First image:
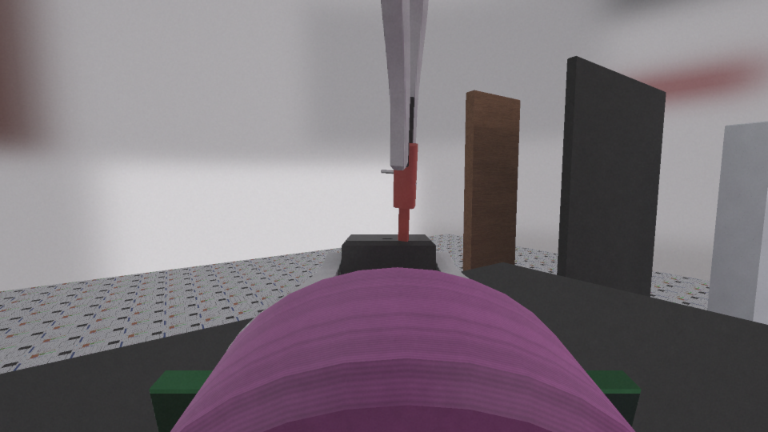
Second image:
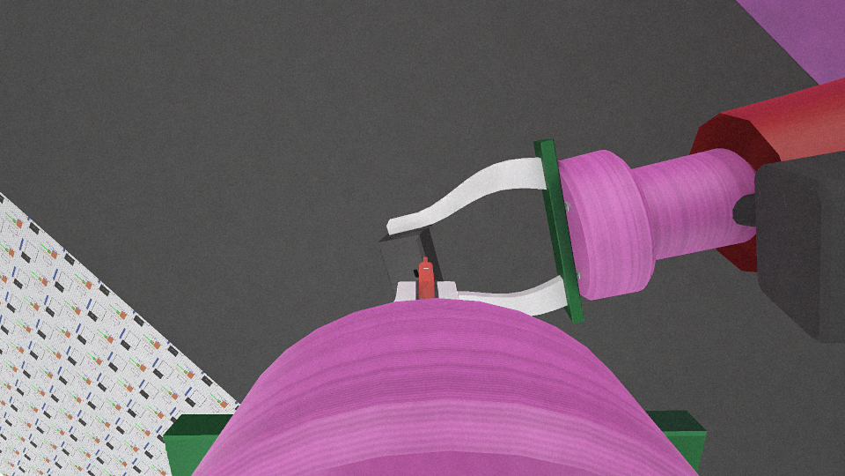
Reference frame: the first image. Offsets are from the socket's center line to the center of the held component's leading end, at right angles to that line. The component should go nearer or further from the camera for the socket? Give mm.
Further, 6.8 mm.

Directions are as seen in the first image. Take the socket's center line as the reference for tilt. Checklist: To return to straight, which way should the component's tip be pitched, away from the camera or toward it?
The tip should be pitched 17° toward the camera.

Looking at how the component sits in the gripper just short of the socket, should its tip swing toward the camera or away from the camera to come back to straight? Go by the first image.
Its tip should swing 17° toward the camera.

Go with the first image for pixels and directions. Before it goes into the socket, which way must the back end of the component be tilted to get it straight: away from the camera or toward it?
The back end must be tilted 17° away from the camera.

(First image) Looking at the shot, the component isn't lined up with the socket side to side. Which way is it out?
Right

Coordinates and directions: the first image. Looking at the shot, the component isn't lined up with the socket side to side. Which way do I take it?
Left
